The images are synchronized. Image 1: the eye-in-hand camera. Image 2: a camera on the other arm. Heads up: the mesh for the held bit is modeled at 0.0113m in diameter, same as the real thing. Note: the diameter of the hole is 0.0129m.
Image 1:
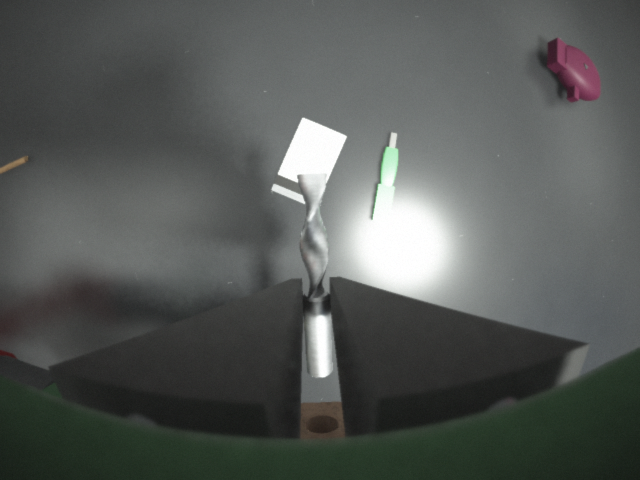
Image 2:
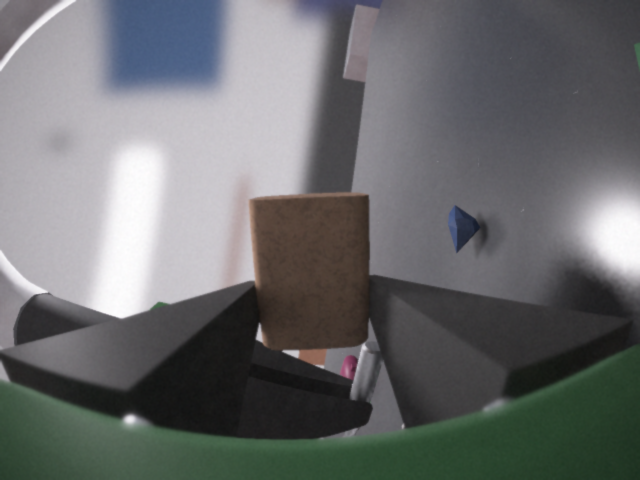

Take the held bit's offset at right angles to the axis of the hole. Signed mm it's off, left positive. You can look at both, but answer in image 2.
-22.4 mm
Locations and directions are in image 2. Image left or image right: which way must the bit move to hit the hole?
Image left
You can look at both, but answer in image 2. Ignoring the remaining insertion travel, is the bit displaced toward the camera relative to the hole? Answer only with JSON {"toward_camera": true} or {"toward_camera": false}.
{"toward_camera": false}
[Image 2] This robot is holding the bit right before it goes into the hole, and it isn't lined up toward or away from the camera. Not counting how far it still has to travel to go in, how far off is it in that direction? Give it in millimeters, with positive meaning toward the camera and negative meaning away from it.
-3.1 mm
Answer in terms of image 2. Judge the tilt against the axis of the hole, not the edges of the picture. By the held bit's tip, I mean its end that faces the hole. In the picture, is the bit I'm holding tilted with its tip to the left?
No
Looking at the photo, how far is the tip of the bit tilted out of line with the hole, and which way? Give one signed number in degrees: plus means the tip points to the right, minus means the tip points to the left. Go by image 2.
10°
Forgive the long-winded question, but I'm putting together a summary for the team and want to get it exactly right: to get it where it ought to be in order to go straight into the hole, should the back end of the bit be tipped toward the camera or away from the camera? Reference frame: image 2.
Away
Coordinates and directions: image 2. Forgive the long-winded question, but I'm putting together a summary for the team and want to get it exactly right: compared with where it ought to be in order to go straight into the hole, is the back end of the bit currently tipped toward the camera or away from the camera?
Toward
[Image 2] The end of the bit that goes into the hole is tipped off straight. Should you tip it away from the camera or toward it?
toward
